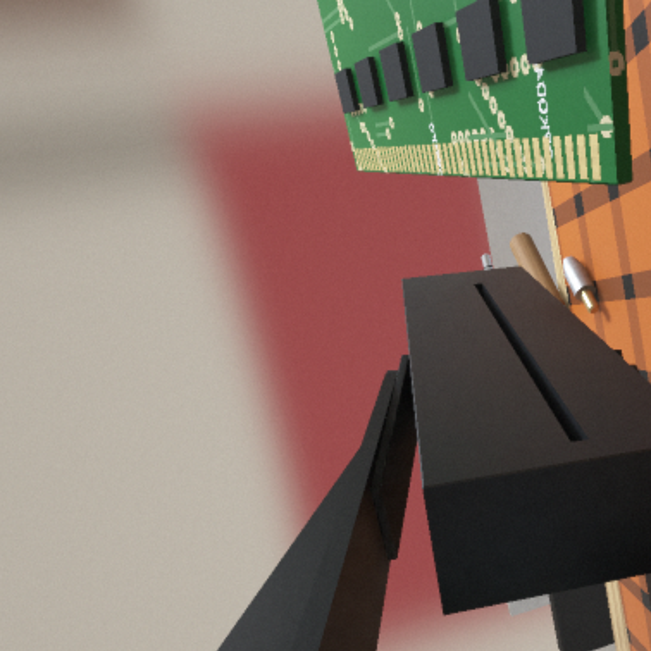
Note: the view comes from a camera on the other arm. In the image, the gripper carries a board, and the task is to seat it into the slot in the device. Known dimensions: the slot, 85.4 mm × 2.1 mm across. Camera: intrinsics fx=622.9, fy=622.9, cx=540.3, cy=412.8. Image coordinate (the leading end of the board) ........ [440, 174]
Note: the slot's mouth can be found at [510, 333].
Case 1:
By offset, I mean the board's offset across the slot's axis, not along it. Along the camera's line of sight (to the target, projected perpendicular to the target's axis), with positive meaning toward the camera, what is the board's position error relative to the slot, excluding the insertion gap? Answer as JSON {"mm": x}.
{"mm": 9.5}
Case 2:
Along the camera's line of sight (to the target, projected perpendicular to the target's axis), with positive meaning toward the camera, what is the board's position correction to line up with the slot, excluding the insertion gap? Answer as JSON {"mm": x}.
{"mm": -9.5}
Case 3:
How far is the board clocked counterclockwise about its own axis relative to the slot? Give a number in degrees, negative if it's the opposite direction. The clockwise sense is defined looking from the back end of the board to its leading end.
17
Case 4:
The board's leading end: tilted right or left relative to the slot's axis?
right
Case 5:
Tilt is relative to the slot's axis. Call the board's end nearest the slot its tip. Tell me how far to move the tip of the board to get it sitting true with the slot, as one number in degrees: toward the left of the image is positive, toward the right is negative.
4°
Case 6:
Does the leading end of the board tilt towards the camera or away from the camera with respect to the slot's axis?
away
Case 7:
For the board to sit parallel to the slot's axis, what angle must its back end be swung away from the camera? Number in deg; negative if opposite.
2
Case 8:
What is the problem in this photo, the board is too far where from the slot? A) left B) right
A
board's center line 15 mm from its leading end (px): [417, 50]
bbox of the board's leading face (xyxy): [360, 170, 618, 185]
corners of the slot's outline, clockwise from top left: [474, 285], [483, 284], [585, 433], [567, 436]
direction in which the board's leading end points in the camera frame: [0.12, 0.89, 0.44]
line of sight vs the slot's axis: 73°
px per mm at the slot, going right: 5.9
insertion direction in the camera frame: [0.06, 0.91, 0.41]
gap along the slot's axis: 26.2 mm
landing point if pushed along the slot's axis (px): [462, 355]
